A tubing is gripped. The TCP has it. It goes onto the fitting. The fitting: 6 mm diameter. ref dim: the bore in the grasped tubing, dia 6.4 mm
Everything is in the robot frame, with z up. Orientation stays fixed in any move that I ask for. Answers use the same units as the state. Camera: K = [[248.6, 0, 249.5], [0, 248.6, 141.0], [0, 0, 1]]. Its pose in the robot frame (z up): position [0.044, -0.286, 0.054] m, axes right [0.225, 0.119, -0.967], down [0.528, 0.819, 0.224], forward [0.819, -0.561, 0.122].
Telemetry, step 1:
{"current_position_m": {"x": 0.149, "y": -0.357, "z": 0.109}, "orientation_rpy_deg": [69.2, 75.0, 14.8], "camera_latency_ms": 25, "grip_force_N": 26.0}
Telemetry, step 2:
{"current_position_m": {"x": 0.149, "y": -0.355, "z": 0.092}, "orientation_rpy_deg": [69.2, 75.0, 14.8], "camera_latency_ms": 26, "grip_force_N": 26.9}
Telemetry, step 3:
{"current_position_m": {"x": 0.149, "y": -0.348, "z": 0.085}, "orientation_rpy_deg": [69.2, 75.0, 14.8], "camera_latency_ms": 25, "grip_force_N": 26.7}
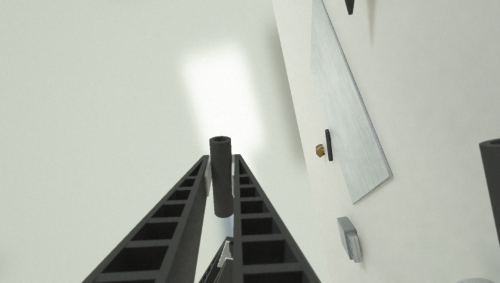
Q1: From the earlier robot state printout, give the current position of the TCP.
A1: {"x": 0.149, "y": -0.348, "z": 0.085}
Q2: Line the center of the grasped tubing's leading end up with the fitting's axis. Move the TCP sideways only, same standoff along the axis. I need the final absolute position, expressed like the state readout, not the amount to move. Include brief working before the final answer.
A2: Now at {"x": 0.149, "y": -0.348, "z": 0.085}
Move by {"x": -0.001, "y": 0.001, "z": 0.000}
x: 0.149 - 0.001 = 0.148
y: -0.348 + 0.001 = -0.347
z: 0.085 + 0.000 = 0.085
=> {"x": 0.148, "y": -0.347, "z": 0.085}
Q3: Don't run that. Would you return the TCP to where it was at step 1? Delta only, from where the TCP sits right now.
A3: {"x": 0.000, "y": -0.009, "z": 0.024}
